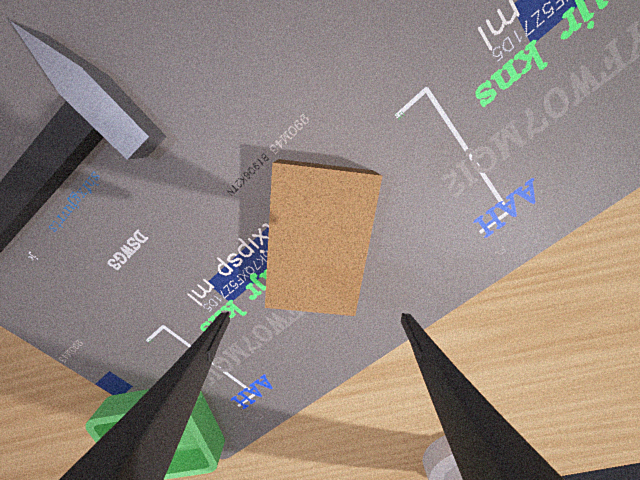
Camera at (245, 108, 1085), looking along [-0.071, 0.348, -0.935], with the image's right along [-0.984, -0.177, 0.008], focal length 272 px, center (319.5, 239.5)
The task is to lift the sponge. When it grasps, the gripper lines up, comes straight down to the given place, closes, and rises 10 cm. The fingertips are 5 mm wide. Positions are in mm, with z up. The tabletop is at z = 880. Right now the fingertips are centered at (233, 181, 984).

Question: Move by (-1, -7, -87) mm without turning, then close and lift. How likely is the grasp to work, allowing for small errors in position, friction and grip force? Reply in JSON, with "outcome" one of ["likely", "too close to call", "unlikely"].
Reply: {"outcome": "likely"}

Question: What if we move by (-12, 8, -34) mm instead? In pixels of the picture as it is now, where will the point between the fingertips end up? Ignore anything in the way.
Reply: (334, 294)

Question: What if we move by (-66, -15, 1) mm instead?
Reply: (470, 310)

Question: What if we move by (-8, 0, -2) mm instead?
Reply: (334, 316)

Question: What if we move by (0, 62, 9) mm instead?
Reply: (293, 433)

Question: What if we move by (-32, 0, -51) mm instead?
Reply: (367, 273)

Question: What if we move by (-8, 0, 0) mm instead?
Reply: (332, 319)

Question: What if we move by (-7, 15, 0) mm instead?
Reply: (325, 344)
